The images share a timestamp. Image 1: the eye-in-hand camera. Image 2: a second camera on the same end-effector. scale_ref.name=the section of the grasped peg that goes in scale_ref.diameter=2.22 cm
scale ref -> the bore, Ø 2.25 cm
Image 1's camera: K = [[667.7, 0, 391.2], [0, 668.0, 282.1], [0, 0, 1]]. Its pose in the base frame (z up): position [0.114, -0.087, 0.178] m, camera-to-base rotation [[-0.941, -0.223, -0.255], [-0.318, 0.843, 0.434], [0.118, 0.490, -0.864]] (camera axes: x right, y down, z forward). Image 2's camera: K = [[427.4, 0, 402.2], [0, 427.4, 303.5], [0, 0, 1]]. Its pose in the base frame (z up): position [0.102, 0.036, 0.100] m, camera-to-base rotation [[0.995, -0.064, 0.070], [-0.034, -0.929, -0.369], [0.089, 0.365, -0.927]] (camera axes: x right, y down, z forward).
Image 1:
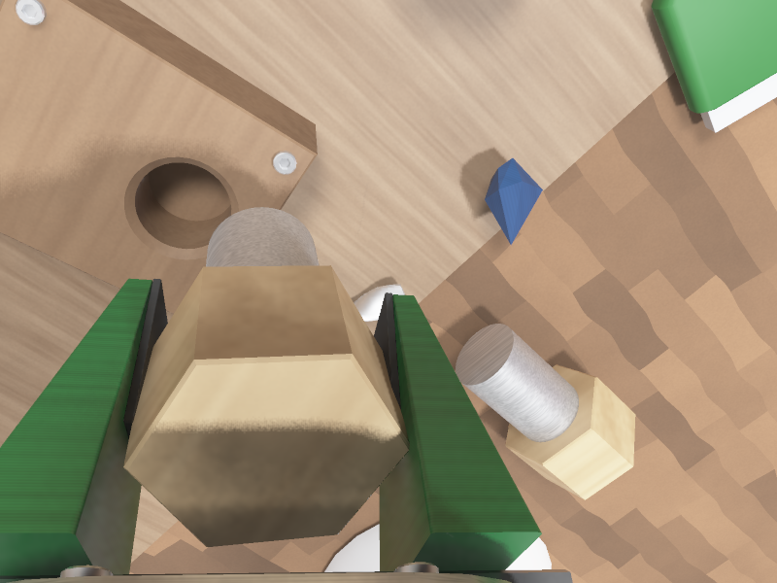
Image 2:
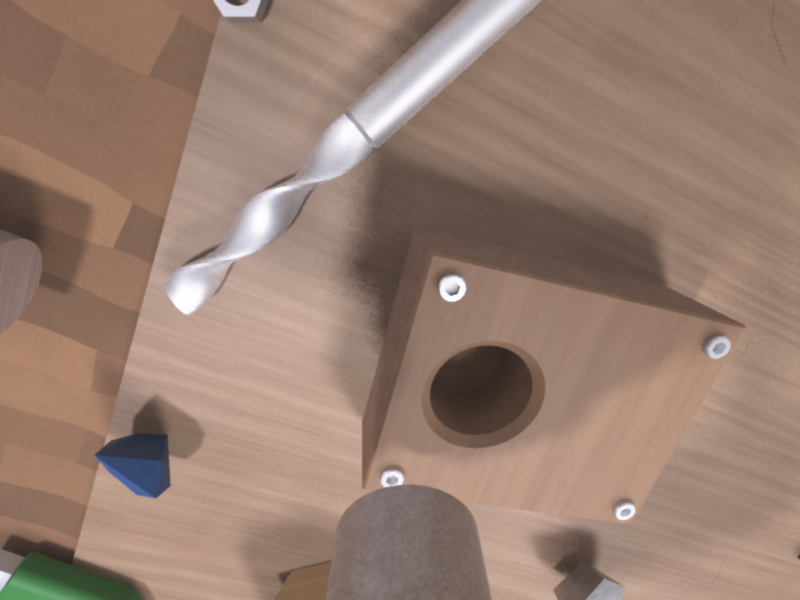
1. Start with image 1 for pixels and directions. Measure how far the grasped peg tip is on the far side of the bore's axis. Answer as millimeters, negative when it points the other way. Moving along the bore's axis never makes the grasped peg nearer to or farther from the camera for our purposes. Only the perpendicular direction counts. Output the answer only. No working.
-6.7
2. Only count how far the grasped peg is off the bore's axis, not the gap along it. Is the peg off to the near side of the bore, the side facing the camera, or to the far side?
near
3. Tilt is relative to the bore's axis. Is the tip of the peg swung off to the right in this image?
No.
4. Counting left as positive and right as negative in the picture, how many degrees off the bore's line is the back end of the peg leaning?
-4.3°
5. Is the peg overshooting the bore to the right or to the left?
right
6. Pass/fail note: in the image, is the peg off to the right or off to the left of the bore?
Off to the right
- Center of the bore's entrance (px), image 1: (182, 210)
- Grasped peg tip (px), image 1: (262, 256)
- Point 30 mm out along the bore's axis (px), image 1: (159, 269)
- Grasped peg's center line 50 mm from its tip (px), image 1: (271, 416)
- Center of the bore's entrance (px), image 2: (483, 397)
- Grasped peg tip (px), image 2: (406, 538)
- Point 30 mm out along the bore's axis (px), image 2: (538, 514)
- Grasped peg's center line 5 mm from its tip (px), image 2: (407, 569)
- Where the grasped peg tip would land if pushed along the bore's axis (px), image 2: (394, 430)
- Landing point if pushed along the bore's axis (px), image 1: (267, 206)
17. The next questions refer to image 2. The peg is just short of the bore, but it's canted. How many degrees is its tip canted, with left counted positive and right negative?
-4.3°
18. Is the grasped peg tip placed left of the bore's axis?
Yes
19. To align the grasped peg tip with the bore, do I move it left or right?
Right
